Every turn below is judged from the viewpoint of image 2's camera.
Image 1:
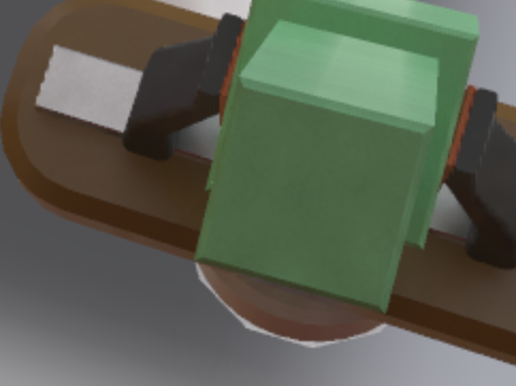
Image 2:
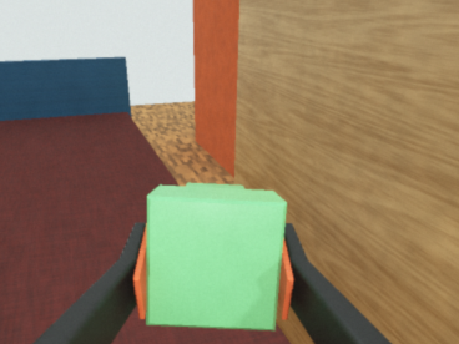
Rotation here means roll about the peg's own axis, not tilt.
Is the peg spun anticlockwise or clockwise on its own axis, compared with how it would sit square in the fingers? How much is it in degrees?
3 degrees clockwise

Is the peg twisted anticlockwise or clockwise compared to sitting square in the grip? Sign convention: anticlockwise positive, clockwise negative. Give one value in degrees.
-3
